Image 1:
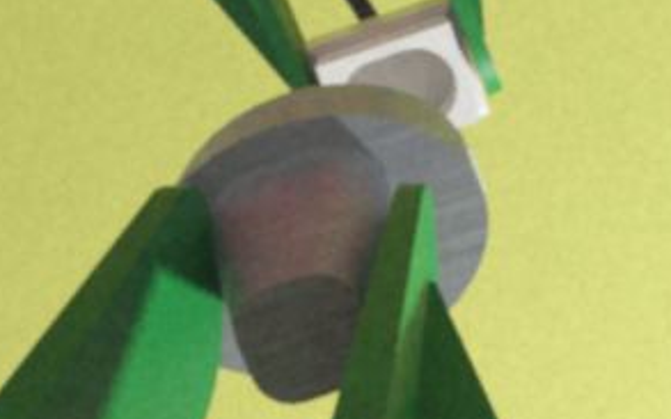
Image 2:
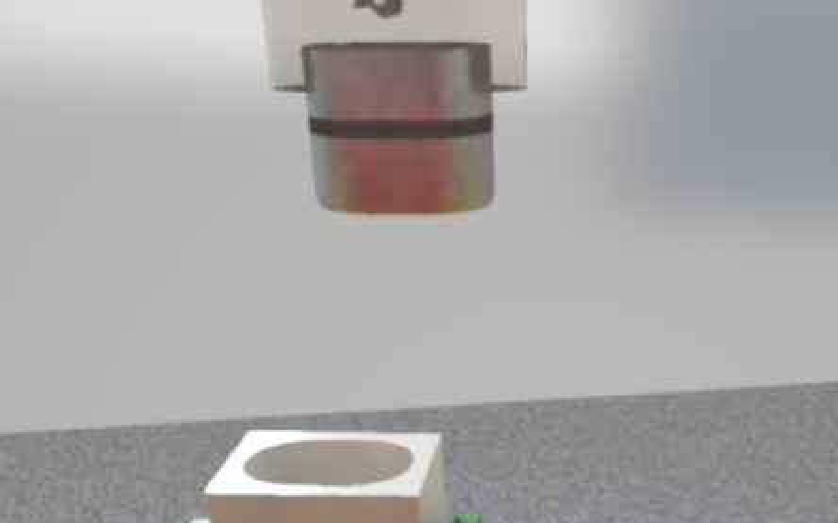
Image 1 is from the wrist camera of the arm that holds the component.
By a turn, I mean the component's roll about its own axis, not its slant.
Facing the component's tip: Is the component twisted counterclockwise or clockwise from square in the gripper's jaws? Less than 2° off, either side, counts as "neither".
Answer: Clockwise
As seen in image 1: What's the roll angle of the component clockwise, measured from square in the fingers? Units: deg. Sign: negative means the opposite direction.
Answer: -17
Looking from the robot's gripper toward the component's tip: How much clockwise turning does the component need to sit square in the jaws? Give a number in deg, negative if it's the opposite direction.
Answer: 17
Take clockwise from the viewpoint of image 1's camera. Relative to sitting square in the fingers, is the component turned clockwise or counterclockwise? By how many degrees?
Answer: 17° counterclockwise
